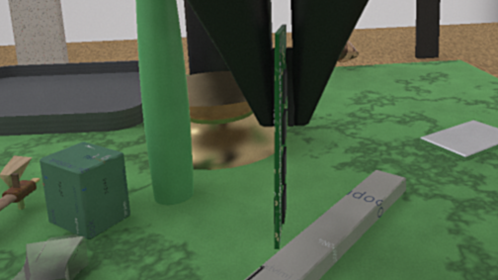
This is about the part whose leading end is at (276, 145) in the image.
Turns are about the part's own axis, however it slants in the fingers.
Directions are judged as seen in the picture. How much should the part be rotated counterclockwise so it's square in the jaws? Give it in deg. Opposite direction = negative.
2
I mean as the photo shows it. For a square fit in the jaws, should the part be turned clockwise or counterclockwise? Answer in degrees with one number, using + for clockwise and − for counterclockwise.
-2
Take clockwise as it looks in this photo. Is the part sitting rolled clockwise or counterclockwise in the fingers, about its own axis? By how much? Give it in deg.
2 degrees clockwise
